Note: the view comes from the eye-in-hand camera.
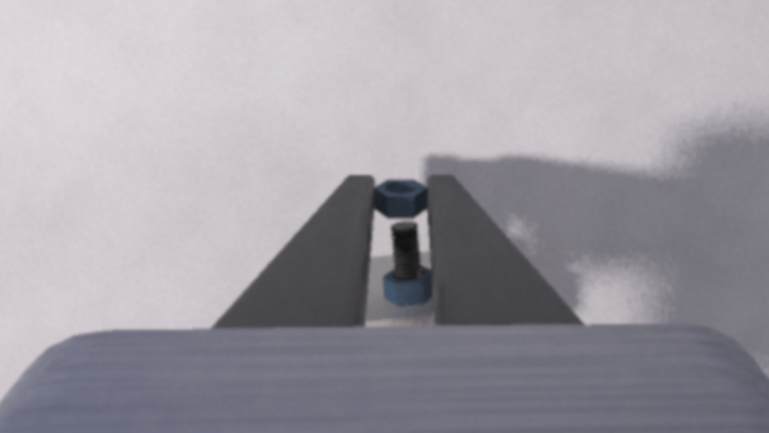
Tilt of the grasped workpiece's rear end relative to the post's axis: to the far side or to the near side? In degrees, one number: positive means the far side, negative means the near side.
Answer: -7

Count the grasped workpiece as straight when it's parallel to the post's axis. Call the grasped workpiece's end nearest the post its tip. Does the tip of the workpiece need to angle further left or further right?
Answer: Further right

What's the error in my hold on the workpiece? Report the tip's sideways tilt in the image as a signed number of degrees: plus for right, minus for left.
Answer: -5°
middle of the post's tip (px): (403, 224)
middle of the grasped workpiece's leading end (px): (400, 210)
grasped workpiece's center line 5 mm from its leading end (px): (400, 187)
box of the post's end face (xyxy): [390, 220, 417, 229]
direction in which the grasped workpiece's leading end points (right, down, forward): [-0.02, 0.96, 0.26]
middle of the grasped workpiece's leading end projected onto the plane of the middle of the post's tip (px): (402, 225)
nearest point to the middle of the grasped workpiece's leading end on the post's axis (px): (402, 210)
